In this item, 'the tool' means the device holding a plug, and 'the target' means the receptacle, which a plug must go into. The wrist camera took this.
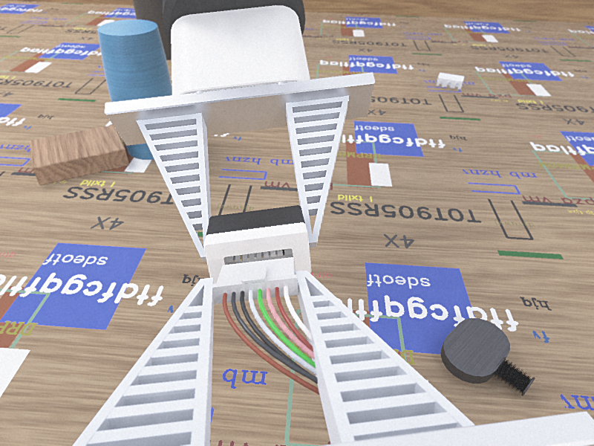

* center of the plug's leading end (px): (259, 267)
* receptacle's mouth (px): (259, 259)

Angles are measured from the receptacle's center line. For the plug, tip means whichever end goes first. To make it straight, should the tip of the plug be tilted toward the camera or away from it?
The tip should be tilted 4° toward the camera.

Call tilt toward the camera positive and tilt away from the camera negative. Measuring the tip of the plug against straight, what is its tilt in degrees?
-4°
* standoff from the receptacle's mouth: 1.12 cm
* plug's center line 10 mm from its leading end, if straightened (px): (259, 285)
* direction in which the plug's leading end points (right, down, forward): [0.00, -0.34, 0.94]

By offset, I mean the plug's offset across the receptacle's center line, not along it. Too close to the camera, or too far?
Too close.
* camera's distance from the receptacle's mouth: 15.0 cm

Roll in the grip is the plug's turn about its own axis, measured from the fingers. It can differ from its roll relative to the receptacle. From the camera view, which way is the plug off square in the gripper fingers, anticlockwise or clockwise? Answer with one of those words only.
anticlockwise

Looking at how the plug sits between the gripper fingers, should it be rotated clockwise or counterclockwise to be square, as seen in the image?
Clockwise
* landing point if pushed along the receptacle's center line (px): (258, 250)
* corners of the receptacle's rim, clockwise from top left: (223, 257), (292, 248), (293, 262), (226, 271)

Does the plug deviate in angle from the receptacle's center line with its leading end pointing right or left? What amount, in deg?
right, 5°
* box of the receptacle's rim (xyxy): [223, 248, 293, 271]

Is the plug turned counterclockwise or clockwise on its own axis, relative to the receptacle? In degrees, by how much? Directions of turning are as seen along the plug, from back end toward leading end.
counterclockwise, 1°
